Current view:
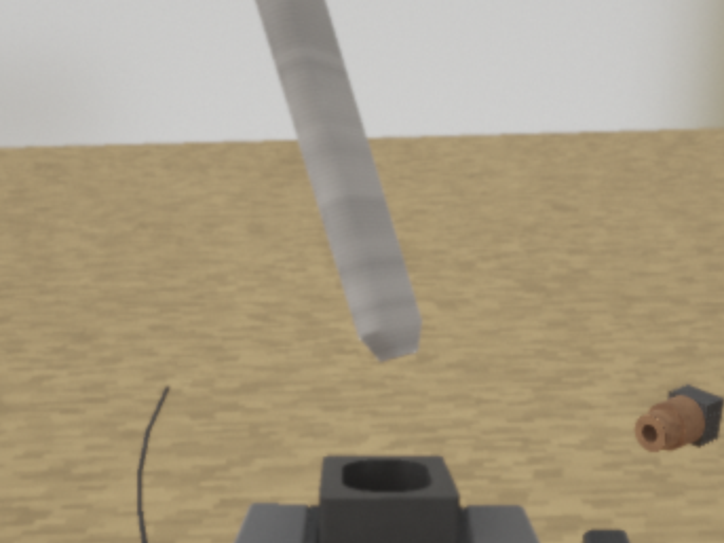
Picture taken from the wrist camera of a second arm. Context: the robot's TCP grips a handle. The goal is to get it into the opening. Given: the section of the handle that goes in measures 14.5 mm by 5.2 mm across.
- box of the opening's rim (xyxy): [341, 459, 432, 492]
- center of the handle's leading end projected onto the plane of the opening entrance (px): (398,482)
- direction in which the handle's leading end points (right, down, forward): [0.30, 0.95, 0.11]
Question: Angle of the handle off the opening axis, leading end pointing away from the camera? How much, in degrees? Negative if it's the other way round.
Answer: -7
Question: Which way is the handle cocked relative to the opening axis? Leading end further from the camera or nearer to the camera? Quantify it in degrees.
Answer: 7 degrees nearer
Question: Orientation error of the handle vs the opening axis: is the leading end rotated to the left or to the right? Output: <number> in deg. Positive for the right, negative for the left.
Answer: +17
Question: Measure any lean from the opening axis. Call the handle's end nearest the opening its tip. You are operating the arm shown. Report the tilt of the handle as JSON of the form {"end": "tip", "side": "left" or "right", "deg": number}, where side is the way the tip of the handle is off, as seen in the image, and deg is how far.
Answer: {"end": "tip", "side": "right", "deg": 17}
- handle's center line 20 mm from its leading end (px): (356,214)
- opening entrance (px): (385,474)
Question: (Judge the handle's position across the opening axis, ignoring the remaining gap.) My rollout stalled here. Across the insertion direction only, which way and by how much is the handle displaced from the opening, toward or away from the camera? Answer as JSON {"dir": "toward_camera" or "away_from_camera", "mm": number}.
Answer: {"dir": "toward_camera", "mm": 5.3}
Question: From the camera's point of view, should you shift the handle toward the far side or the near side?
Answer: The far side
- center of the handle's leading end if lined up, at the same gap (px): (386,352)
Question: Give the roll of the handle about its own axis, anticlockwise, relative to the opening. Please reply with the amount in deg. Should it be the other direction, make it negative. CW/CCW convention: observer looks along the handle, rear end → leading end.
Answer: -26
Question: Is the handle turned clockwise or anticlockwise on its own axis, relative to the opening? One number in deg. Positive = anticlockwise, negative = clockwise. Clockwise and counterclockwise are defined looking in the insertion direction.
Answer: -26
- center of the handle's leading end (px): (399,356)
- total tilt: 19 degrees
